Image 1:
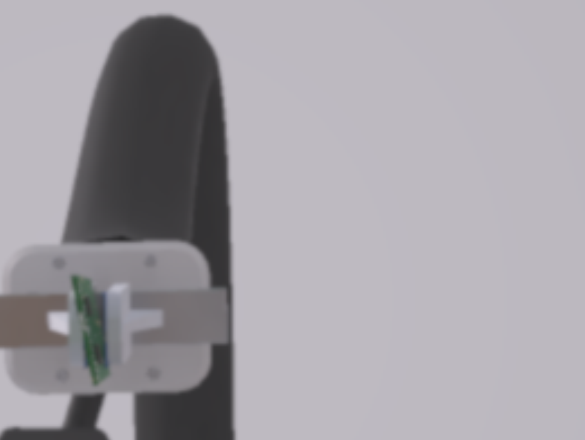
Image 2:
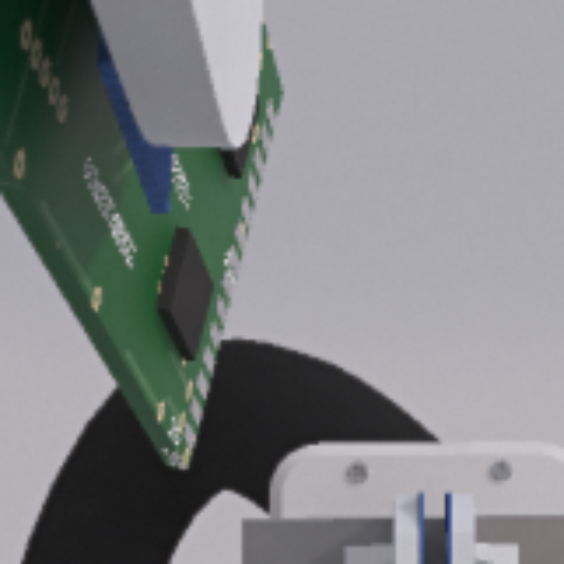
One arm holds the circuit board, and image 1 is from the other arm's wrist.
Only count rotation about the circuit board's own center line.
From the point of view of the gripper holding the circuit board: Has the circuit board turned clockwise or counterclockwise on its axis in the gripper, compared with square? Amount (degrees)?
clockwise, 10°
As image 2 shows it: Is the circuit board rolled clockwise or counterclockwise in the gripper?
clockwise
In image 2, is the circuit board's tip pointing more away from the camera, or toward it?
away
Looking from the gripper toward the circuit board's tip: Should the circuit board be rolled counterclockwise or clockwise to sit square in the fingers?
counterclockwise
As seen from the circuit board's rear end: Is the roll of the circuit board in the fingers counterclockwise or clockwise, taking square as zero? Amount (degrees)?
clockwise, 10°
